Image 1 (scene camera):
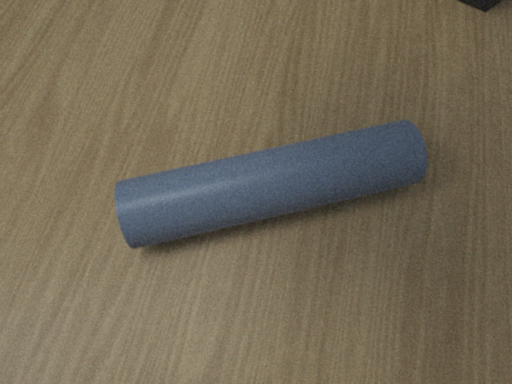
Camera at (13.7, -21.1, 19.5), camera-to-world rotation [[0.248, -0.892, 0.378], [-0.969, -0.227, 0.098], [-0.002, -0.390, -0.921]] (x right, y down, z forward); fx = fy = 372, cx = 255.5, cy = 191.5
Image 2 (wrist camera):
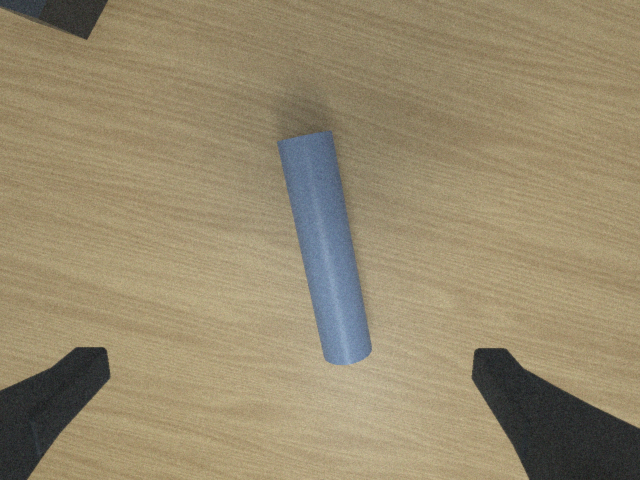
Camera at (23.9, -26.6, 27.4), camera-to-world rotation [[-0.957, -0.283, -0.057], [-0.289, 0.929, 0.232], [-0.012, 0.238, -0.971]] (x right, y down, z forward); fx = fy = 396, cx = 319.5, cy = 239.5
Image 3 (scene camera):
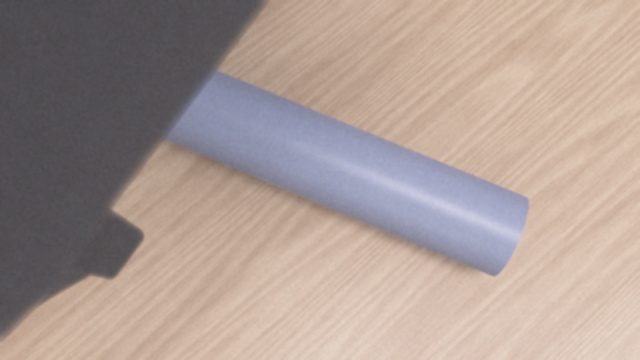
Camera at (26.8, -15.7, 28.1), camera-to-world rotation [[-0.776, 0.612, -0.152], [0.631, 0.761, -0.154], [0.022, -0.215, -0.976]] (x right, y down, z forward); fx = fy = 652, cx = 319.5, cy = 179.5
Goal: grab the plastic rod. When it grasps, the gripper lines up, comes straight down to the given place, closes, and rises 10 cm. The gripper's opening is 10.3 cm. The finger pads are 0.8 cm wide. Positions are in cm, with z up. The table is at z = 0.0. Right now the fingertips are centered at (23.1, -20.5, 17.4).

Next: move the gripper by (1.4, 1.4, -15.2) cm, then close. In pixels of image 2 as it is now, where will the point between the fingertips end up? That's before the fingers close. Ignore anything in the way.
(283, 252)

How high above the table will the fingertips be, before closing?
2.2 cm

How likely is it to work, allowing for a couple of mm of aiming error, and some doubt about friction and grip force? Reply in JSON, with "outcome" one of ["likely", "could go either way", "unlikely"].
{"outcome": "could go either way"}

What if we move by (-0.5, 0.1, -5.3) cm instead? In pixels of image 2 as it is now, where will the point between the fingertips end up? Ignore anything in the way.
(311, 298)

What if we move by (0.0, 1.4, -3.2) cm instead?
(287, 348)

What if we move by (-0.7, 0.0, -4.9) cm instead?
(316, 302)

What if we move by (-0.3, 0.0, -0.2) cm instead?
(301, 362)

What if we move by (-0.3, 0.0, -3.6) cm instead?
(306, 313)

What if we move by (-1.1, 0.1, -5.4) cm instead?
(325, 302)

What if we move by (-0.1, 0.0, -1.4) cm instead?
(296, 340)
